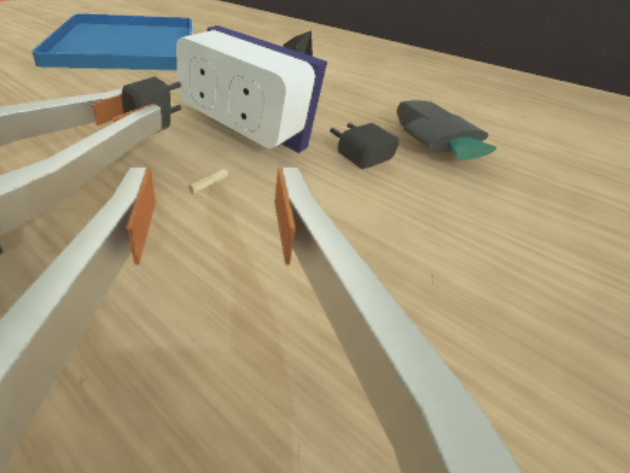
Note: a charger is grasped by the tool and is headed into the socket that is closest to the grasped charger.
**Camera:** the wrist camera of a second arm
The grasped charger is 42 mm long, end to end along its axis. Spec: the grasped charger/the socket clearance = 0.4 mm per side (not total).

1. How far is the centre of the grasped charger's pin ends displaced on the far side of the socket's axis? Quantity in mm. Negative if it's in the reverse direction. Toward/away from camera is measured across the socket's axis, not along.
4.6

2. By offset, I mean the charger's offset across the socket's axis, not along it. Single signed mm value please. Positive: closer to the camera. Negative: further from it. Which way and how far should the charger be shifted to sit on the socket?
4.6

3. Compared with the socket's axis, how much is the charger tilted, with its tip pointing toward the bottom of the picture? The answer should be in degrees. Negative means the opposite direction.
0

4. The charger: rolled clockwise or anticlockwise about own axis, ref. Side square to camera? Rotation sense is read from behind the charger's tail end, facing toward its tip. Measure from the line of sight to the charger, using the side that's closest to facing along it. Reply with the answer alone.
Clockwise

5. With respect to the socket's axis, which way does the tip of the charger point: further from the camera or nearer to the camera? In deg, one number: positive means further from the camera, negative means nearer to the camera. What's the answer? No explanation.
-1

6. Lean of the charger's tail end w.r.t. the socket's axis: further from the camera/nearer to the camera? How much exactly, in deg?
1° further

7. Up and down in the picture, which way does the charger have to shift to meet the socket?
Up

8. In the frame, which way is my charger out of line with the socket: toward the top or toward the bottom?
bottom

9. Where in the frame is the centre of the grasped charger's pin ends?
(180,95)

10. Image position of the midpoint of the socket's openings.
(202,83)

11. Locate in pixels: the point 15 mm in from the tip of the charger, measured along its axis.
(163,101)

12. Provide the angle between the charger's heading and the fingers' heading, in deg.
1

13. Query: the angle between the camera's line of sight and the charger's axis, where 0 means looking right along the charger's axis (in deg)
56

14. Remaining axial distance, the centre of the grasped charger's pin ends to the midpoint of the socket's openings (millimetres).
19.7 mm

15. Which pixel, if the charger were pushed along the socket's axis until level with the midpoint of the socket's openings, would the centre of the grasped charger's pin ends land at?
(200,88)
